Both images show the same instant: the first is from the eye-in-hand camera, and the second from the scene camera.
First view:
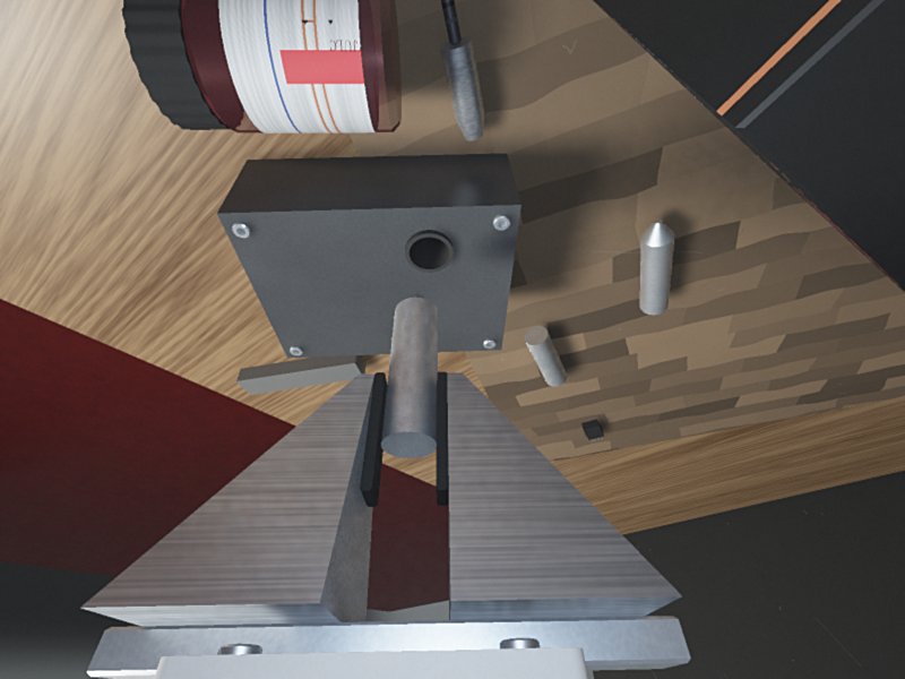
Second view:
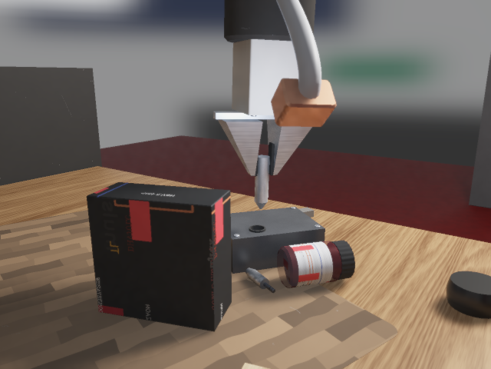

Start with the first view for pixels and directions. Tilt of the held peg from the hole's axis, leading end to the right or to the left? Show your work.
Leading end at (417, 295)
30 mm back along its center line: (413, 375)
If it were straight, that would be at (416, 377)
The difference has a component of 3.3 px to the left
At about 3.95 px/mm, that's 3.3 / 3.95 = 0.8 mm
Its rear end leans asin(0.8 / 30) = 2° that way, so its leading end points to the right
So: Right
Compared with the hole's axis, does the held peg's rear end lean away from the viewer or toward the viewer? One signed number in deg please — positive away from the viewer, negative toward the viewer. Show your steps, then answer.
Leading end at (417, 295)
30 mm back along its center line: (413, 375)
If it were straight, that would be at (416, 377)
The difference has a component of 1.6 px toward the viewer
At about 2.3 px/mm, that's 1.6 / 2.3 = 0.7 mm
Its rear end leans asin(0.7 / 30) = 1° that way, so its leading end points away from the viewer
So: -1
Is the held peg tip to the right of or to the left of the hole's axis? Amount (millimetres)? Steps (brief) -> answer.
Leading end at (417, 295), hole at (429, 253)
Gap along the axis ≈ 17.9 mm
Pushed straight in, it lands at (418, 258)
Its miss has a component of 11.2 px to the left
Scale that way ≈ 3.06 px/mm
Offset = 11.2 / 3.06 = 3.7 mm
So: 3.7 mm left
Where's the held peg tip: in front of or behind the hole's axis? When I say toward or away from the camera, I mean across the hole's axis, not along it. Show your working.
The first view: leading end at (417, 295), hole at (429, 253)
The second view: leading end at (260, 208), hole at (257, 227)
Let g be the gap along the axis, d the offset away from the first view's camera, and s the offset to the right in the first view
s ≈ -3.7 mm
In the first view it looks 12.3 mm out along the axis: 0.61 g + 0.79 d + 0.02 s = 12.3
In the second view it looks 17.7 mm out along the axis: 0.93 g + 0.34 d - 0.09 s = 17.7
Solving: g = 18.0 mm, d = 1.7 mm
So: Behind
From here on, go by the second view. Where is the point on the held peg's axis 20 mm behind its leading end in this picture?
(261, 188)
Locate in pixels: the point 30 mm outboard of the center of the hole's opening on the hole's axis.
(257, 196)
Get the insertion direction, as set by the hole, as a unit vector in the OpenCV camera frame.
[0.00, 0.97, 0.25]
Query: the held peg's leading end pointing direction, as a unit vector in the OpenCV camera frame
[-0.03, 0.96, 0.27]
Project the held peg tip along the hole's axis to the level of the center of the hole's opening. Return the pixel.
(260, 226)
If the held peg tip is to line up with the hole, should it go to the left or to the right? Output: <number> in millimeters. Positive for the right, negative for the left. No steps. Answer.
-3.1
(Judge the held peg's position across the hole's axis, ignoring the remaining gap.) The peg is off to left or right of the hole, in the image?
Right
